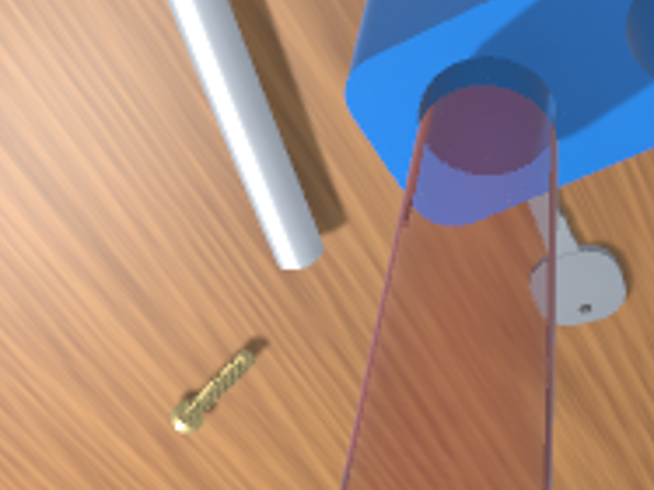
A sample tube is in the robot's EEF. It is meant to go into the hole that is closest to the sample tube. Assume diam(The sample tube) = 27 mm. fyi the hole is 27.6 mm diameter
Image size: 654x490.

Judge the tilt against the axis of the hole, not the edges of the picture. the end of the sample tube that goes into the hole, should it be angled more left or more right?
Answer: left
